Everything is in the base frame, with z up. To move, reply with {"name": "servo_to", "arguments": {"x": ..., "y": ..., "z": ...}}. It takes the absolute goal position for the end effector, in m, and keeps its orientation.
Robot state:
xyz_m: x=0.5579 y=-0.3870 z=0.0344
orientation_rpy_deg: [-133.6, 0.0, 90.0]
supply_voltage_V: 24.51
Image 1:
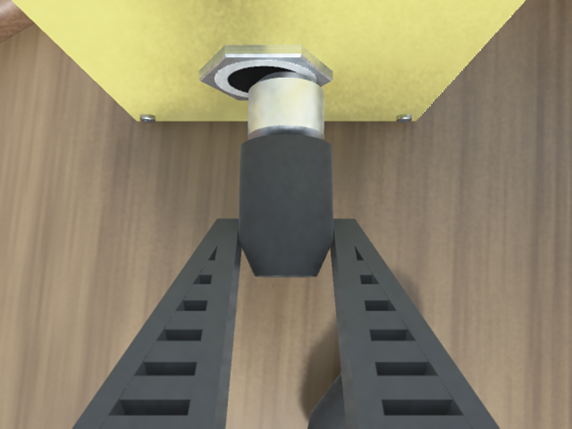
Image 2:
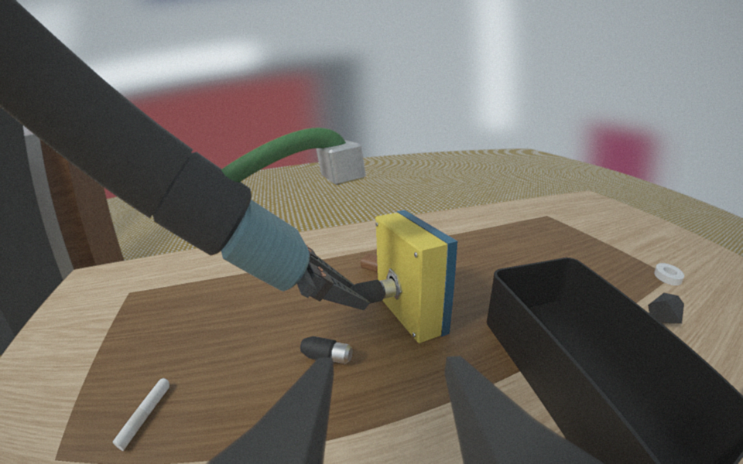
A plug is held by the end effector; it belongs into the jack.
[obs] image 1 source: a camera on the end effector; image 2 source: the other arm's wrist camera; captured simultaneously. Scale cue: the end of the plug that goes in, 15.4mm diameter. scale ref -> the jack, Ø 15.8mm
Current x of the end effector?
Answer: 0.5579
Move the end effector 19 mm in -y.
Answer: {"name": "servo_to", "arguments": {"x": 0.5579, "y": -0.4060, "z": 0.0344}}
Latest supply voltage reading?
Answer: 24.51 V
